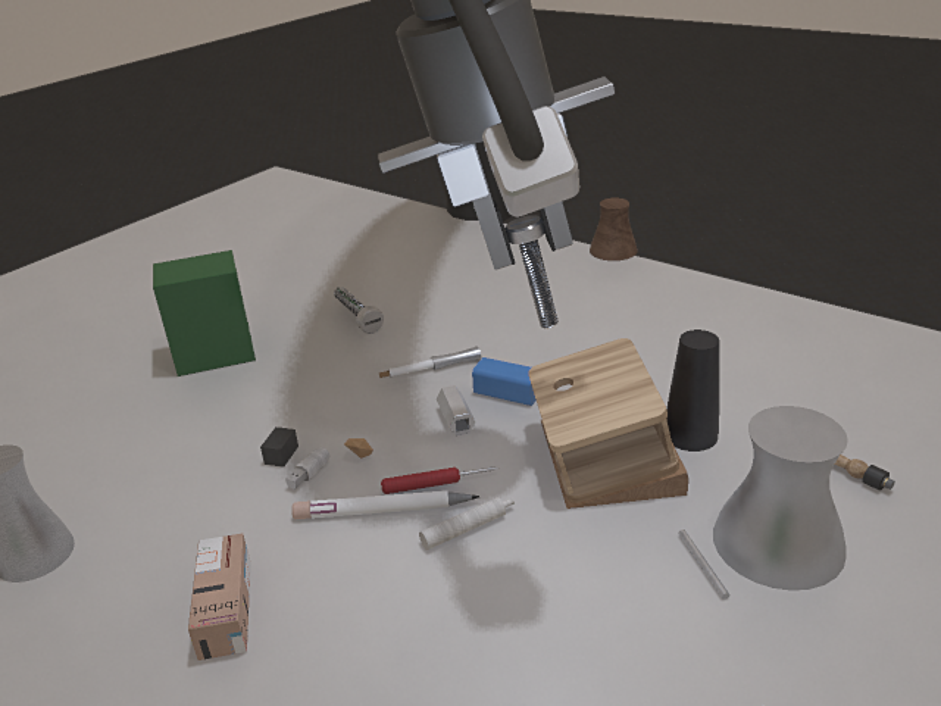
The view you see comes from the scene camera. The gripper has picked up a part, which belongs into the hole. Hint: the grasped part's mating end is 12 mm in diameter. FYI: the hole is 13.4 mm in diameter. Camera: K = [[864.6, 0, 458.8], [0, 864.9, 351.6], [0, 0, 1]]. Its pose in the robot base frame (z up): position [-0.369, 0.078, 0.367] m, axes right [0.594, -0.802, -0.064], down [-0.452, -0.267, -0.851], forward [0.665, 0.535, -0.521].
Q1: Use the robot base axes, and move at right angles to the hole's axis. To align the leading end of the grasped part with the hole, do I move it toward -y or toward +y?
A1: +y
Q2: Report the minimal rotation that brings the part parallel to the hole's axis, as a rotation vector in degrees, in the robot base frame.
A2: [2, -5, 1]
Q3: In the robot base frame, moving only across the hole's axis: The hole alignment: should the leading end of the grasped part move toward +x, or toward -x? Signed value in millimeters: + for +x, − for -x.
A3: 0.5
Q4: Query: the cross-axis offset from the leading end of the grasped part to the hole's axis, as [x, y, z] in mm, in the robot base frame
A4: [0.5, 3.7, -0.6]
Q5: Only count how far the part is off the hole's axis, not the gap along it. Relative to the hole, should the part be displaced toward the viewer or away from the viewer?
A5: Away from the viewer
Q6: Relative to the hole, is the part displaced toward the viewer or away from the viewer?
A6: Toward the viewer
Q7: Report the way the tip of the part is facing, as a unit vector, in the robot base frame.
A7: [0.07, -0.21, -0.97]
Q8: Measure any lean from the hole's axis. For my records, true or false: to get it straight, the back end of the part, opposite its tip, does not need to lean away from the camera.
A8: True
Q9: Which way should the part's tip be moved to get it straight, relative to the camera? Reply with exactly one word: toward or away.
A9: away
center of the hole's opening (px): (563, 384)
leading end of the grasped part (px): (549, 324)
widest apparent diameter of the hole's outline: 21 px
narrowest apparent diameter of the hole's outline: 12 px
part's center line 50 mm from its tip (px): (530, 250)
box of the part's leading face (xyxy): [540, 319, 558, 328]
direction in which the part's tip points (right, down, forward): [0.27, 0.86, 0.44]
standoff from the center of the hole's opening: 48.6 mm
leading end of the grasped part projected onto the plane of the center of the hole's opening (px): (568, 385)
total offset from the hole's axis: 3.8 mm
